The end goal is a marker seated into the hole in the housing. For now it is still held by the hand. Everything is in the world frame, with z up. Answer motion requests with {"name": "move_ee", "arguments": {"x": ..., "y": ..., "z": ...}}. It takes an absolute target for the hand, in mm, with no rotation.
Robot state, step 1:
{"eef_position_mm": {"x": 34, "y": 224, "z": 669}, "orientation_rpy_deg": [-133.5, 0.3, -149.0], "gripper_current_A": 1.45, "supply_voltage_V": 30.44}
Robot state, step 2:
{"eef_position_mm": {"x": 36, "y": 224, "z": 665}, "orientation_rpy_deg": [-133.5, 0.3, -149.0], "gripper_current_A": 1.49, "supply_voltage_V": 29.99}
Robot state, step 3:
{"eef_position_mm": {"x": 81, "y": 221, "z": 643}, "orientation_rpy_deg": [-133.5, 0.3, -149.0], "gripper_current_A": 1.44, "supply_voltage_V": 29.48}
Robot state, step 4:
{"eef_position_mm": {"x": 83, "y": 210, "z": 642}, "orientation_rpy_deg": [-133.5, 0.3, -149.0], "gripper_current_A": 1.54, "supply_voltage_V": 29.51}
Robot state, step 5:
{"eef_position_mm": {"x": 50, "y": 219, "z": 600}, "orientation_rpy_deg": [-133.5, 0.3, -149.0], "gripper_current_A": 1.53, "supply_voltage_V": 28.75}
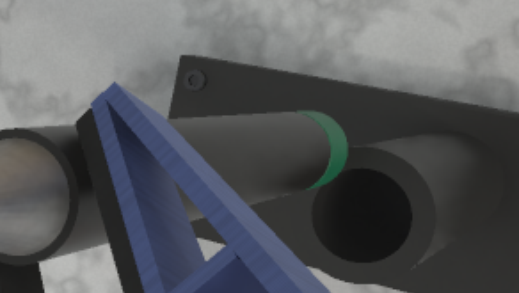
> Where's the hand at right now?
{"x": 50, "y": 219, "z": 600}
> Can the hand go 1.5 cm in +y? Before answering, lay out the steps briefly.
Now at {"x": 50, "y": 219, "z": 600}
Move by {"x": 0, "y": 15, "z": 0}
x: 50 + 0 = 50
y: 219 + 15 = 234
z: 600 + 0 = 600
Answer: {"name": "move_ee", "arguments": {"x": 50, "y": 234, "z": 600}}
